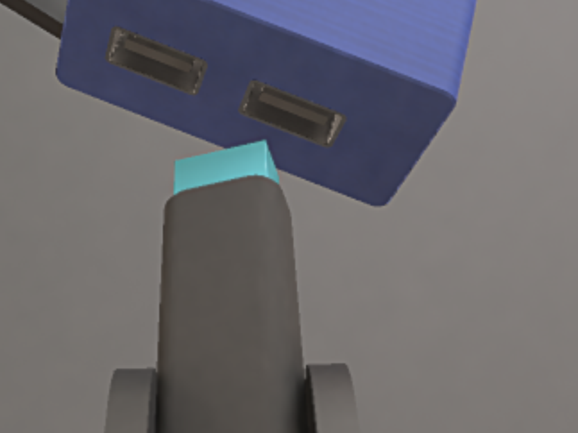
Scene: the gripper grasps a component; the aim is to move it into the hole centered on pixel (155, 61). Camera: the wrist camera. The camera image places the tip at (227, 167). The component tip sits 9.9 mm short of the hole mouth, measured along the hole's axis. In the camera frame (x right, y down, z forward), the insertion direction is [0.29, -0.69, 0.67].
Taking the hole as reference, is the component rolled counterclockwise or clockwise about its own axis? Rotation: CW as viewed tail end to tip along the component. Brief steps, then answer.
Across its tip, its midline runs from (182, 177) to (272, 157)
Matched to the hole, that would run from (181, 159) to (272, 175)
So it's rolled about 31° counterclockwise
Answer: Counterclockwise

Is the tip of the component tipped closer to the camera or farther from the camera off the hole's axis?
Farther

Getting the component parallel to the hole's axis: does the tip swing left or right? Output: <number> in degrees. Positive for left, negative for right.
-14

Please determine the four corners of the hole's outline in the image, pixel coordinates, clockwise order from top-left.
(116, 28), (204, 62), (193, 92), (108, 59)

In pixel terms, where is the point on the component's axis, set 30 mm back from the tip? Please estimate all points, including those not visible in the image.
(231, 412)

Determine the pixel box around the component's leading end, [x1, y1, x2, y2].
[174, 138, 279, 195]

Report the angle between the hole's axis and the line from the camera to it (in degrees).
55°

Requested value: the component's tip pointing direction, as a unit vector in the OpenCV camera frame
[-0.02, -0.56, 0.83]

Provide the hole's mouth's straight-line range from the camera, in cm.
12.9 cm

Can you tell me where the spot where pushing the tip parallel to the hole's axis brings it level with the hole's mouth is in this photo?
(252, 98)
